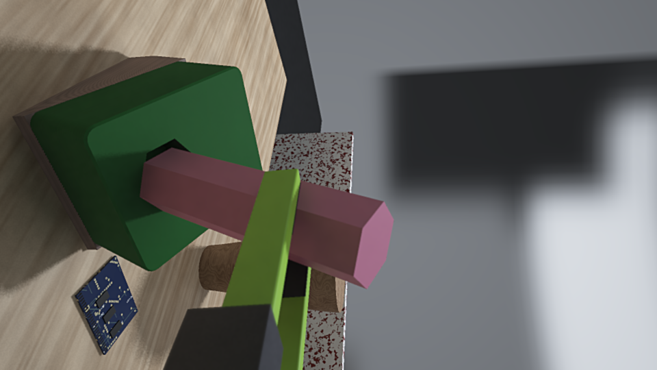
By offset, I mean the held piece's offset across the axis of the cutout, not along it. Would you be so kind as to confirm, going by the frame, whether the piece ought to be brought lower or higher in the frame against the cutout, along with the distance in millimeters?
Higher, 5 mm
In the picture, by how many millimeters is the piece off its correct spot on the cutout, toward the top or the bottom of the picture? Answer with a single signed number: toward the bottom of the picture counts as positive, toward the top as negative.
+5 mm
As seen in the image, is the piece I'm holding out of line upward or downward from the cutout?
downward
